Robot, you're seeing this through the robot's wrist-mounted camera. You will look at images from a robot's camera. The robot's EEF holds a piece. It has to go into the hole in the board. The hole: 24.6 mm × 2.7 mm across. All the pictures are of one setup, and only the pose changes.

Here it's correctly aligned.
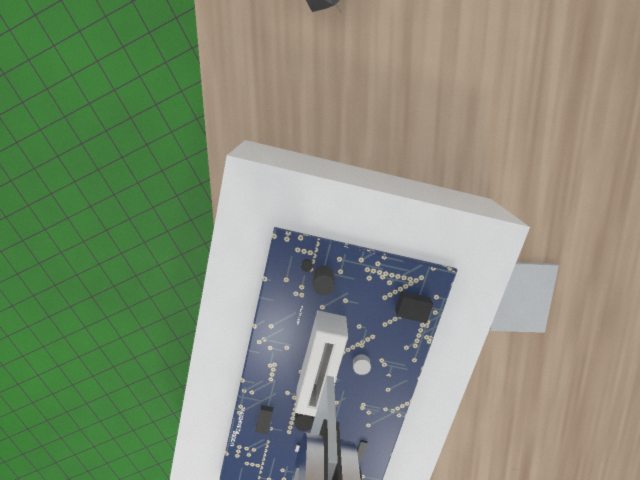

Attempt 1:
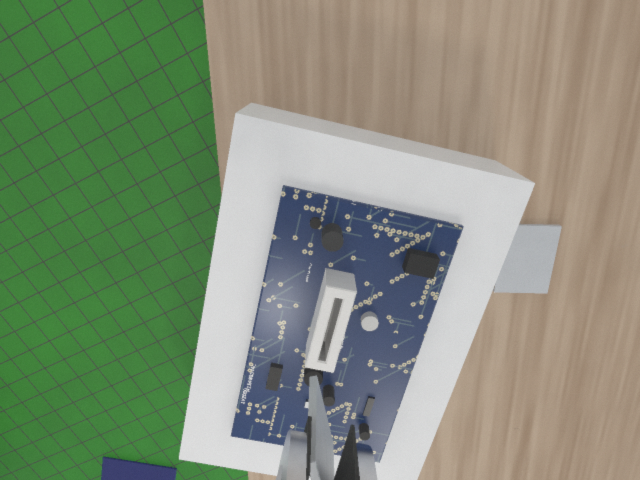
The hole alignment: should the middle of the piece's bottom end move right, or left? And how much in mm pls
right, 3.2 mm
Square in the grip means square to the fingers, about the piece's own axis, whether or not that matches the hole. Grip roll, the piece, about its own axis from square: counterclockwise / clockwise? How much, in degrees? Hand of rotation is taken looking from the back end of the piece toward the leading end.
counterclockwise, 25.2 degrees
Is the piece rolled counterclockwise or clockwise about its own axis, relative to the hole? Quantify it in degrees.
counterclockwise, 24.7 degrees
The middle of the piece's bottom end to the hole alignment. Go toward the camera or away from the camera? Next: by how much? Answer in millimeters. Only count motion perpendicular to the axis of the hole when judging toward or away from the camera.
toward, 11.3 mm
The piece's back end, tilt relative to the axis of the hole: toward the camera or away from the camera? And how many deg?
toward, 1.9 degrees
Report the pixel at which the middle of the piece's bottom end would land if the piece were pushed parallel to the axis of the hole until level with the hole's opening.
(321, 360)
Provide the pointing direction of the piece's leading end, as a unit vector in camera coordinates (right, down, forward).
[0.00, -0.32, 0.95]

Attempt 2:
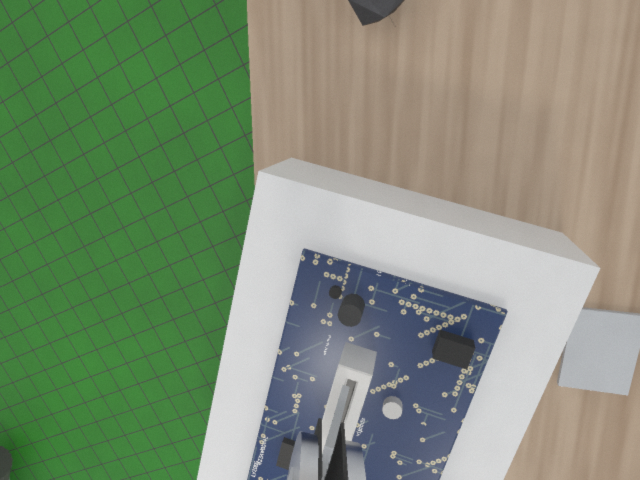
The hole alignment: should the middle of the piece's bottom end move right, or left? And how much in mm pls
right, 1.2 mm
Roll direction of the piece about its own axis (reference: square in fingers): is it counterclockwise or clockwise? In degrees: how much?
clockwise, 1.7 degrees
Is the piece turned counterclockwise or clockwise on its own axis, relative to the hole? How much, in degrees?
0.0 degrees
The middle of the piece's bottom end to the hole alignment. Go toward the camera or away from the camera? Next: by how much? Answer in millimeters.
toward, 1.5 mm
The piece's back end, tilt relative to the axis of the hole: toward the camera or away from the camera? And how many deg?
toward, 8.1 degrees
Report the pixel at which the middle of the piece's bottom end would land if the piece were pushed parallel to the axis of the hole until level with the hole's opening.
(336, 418)
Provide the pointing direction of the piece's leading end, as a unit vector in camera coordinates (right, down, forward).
[0.17, -0.13, 0.98]
